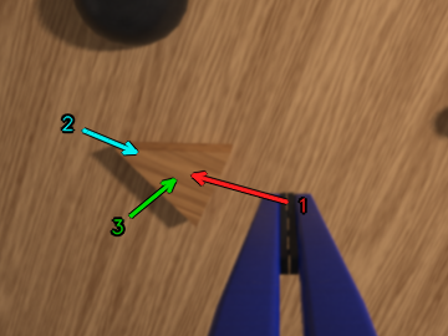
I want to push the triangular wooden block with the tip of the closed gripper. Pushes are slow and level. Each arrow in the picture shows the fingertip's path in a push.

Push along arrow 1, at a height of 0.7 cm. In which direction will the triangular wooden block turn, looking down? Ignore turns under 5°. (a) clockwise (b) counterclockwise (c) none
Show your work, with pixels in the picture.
The push goes from (286, 201) to (193, 175).
In the picture, it goes mostly left.
The center of mass is at (183, 172).
The push's line passes through the center of mass.
Pushing left, through the center of mass, slides it with almost no turn.
Answer: c
